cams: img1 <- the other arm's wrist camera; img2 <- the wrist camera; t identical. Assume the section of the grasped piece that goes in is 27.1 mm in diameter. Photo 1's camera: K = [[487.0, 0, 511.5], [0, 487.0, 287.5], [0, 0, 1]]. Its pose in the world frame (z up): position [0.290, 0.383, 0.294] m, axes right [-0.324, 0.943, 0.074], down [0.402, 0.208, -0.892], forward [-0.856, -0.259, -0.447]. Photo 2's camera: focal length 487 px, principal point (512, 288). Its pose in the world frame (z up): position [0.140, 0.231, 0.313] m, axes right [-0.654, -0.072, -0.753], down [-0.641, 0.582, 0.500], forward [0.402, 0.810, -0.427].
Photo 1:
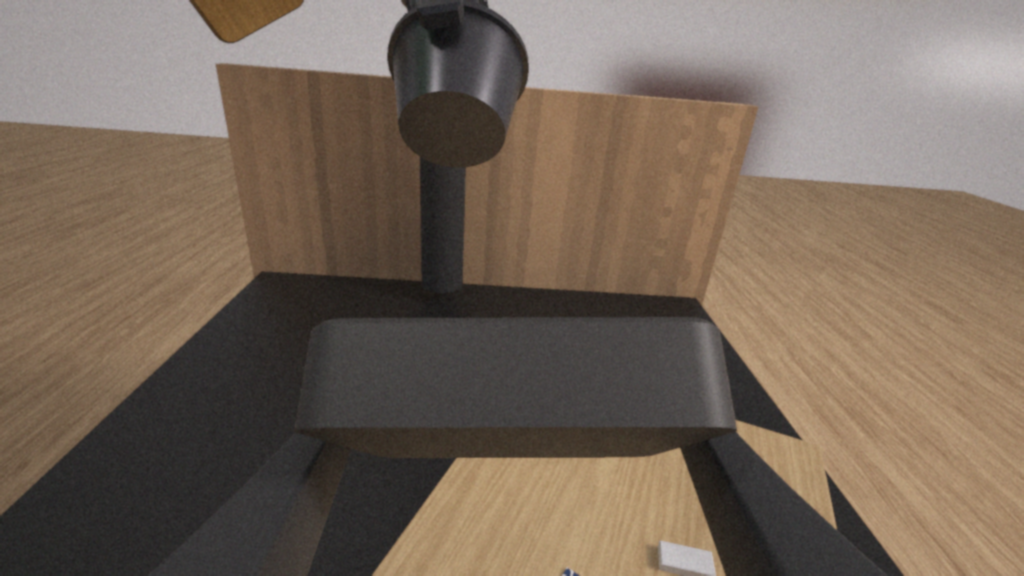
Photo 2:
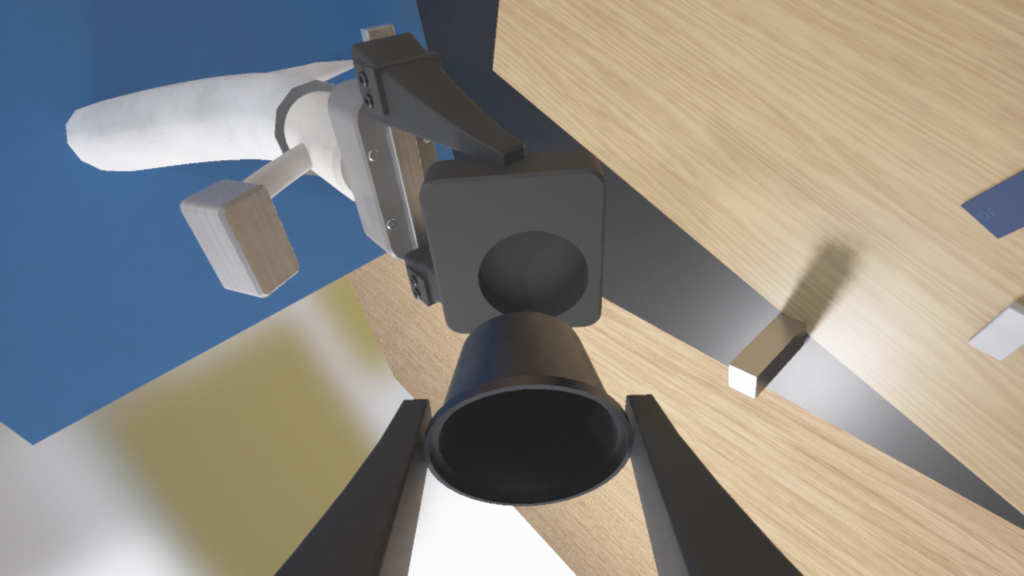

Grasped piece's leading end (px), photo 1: (452, 132)
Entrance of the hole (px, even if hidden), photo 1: (548, 369)
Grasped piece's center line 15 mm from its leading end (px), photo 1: (456, 90)
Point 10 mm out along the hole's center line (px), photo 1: (547, 325)
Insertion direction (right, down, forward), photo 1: [0.00, 0.92, -0.39]
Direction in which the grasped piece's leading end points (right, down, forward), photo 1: [-0.02, 0.90, -0.43]
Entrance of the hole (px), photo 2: (533, 279)
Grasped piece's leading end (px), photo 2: (522, 357)
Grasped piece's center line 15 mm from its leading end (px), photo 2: (526, 412)
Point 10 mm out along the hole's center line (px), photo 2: (534, 296)
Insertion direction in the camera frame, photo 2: [0.00, -0.60, 0.80]
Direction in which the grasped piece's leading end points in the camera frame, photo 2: [-0.04, -0.62, 0.78]
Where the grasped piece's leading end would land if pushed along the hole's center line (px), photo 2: (519, 222)
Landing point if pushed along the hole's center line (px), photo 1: (438, 366)
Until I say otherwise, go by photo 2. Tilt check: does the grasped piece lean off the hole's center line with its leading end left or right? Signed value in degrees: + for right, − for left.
-2
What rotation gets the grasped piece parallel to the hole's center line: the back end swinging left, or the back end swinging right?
Left
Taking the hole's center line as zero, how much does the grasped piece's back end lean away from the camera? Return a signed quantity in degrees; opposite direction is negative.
1
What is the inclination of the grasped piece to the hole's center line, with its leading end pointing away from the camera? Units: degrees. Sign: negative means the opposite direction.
-1
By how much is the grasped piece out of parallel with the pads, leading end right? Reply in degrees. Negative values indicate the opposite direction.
-2
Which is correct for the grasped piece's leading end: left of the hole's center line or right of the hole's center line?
Left
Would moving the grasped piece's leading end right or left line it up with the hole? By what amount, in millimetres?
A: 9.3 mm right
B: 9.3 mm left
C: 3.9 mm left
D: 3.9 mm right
D
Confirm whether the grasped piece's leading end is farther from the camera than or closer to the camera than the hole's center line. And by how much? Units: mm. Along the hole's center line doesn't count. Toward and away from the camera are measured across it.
22.7 mm closer
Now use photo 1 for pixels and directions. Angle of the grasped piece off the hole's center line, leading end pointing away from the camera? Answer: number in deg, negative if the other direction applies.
-2
